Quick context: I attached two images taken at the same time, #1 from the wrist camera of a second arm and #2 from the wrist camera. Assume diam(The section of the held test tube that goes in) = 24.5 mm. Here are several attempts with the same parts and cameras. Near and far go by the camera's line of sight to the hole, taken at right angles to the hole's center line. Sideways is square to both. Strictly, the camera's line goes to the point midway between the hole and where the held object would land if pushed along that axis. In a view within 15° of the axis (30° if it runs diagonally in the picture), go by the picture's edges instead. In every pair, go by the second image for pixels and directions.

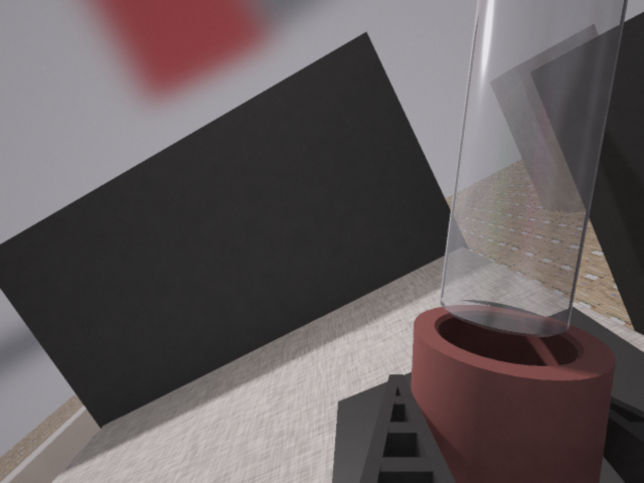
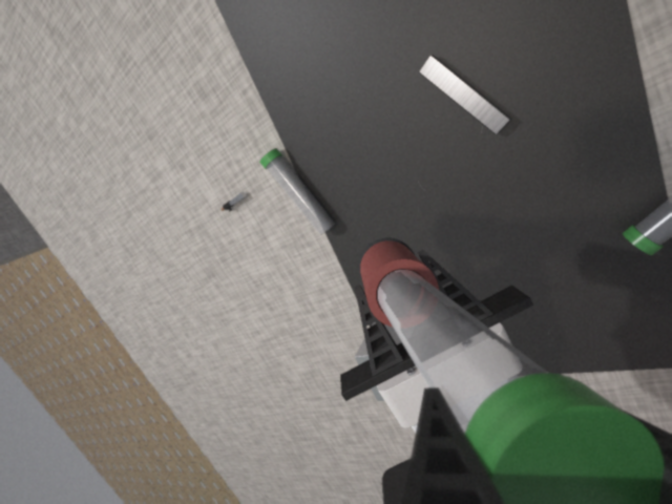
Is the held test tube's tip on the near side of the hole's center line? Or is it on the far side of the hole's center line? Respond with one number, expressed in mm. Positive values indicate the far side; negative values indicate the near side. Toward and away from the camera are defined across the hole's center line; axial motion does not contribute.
-2
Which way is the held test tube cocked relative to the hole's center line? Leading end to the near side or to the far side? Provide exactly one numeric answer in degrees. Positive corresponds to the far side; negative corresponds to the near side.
1
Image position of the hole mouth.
(402, 294)
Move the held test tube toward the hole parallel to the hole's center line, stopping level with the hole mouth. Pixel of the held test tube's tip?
(400, 291)
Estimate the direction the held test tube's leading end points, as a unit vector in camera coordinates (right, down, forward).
[-0.05, -0.15, 0.99]
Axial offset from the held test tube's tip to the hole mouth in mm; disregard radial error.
3 mm

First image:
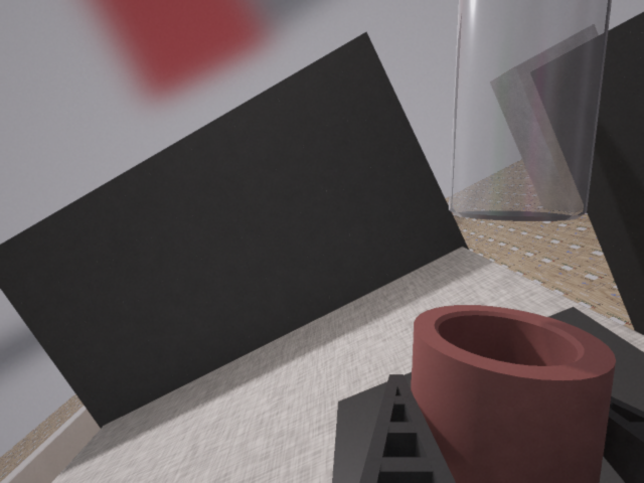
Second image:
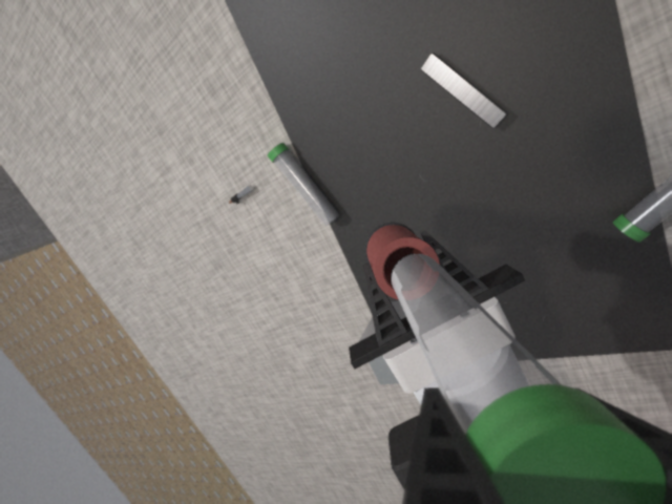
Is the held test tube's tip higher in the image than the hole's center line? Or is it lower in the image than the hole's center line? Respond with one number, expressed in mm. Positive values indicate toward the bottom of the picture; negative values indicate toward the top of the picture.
-2
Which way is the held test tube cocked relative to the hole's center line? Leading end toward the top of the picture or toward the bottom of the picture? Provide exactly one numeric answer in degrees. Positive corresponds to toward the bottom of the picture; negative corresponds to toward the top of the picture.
-2
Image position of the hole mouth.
(407, 269)
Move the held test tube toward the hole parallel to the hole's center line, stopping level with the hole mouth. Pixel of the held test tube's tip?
(406, 265)
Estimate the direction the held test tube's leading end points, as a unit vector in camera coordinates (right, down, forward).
[0.01, -0.23, 0.97]
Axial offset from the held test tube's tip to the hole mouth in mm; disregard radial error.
25 mm

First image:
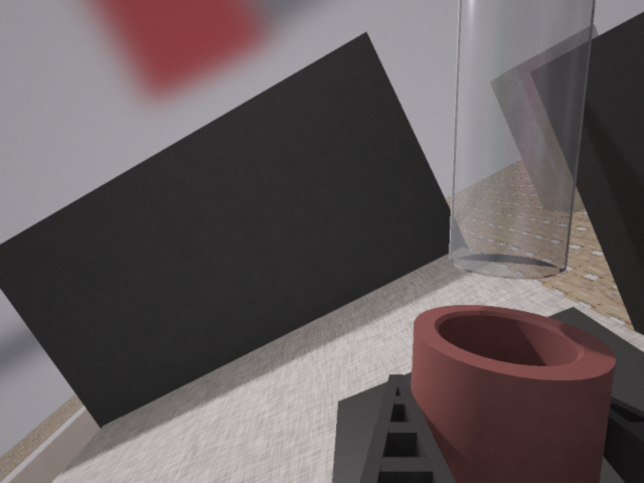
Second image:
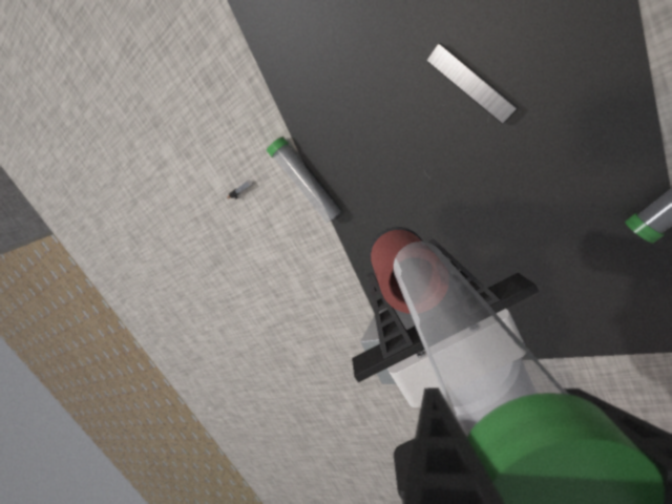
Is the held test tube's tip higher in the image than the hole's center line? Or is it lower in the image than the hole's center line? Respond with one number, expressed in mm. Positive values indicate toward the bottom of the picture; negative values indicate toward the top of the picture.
-12
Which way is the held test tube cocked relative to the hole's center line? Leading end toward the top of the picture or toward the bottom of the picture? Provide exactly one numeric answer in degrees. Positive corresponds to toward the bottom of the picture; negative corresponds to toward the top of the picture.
-4
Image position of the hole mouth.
(414, 281)
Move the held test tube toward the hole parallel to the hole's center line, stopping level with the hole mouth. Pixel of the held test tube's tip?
(413, 258)
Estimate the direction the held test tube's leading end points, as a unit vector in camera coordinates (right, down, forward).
[0.01, -0.30, 0.95]
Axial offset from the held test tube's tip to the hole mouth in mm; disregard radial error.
12 mm

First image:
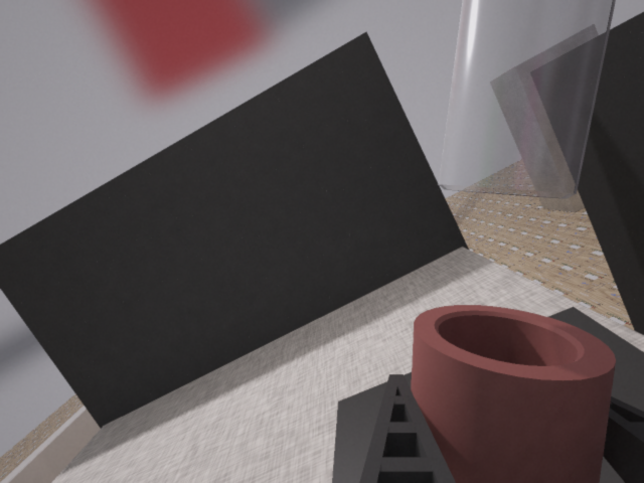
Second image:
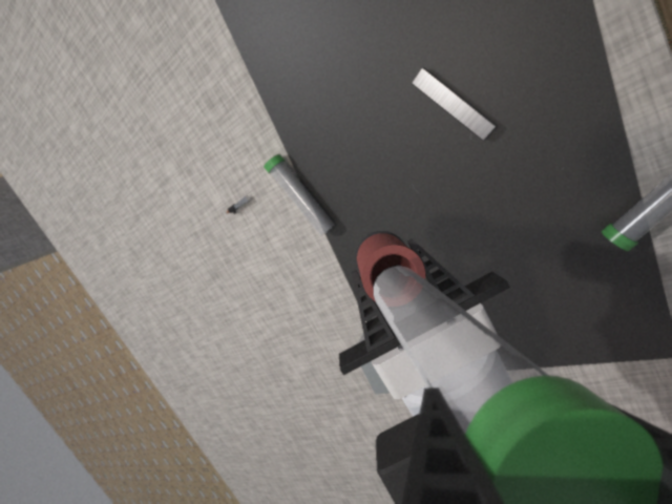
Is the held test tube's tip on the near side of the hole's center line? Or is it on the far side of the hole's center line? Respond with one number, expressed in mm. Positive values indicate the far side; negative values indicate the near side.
-1
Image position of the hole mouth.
(393, 276)
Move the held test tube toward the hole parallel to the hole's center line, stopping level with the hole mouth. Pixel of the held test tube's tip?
(389, 276)
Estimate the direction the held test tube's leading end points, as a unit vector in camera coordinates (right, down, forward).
[-0.07, -0.17, 0.98]
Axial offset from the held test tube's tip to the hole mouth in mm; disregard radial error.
29 mm
